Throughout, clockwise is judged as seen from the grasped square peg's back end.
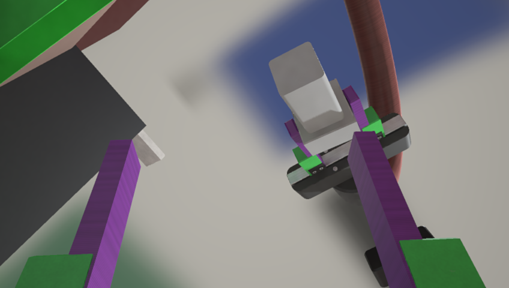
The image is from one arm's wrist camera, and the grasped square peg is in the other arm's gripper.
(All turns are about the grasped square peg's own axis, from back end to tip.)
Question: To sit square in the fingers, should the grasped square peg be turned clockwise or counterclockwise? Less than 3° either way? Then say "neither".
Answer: Clockwise
